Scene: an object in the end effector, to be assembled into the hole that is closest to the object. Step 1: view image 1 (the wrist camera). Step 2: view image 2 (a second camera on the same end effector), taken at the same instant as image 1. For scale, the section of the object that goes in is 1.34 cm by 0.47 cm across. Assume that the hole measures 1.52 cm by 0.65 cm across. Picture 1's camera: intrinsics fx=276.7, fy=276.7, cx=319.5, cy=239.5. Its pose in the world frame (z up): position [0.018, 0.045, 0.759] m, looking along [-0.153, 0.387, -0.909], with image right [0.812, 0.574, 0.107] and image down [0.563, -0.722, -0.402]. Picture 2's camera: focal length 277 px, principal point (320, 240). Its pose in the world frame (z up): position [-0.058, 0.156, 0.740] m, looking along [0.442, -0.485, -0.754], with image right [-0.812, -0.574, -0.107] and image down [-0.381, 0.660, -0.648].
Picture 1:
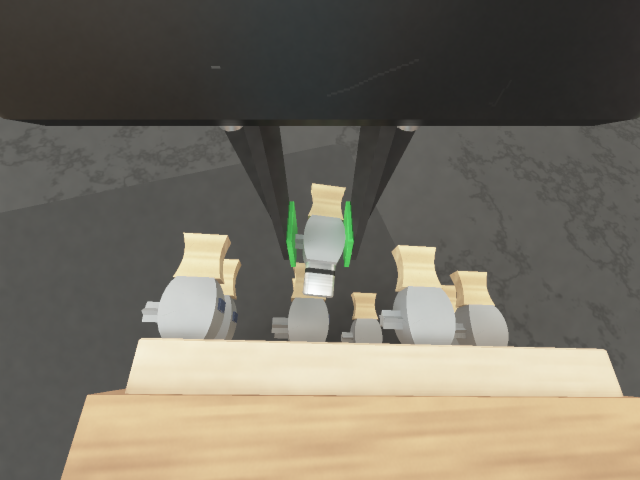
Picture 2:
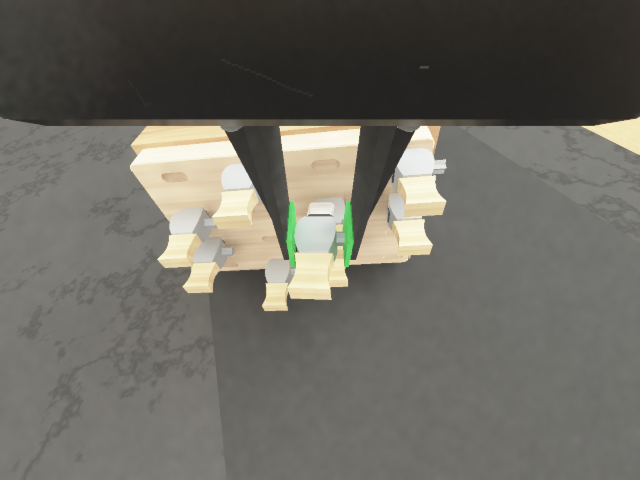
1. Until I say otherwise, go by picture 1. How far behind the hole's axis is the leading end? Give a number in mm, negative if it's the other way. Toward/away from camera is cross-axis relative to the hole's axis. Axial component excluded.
11.2
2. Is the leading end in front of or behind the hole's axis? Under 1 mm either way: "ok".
Behind
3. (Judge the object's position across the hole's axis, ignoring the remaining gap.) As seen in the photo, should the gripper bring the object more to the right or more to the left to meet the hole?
It should bring it more to the left.
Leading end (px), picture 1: (317, 295)
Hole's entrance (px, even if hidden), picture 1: (311, 343)
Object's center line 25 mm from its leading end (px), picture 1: (323, 242)
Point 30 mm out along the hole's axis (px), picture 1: (313, 265)
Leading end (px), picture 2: (321, 205)
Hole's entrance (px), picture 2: (325, 164)
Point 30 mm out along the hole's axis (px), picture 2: (325, 202)
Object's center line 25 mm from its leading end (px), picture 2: (316, 240)
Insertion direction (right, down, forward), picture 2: [0.02, -0.76, 0.65]
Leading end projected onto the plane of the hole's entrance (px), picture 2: (322, 181)
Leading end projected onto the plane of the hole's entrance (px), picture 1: (316, 345)
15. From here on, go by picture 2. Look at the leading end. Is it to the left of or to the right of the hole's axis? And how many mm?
1.8 mm left
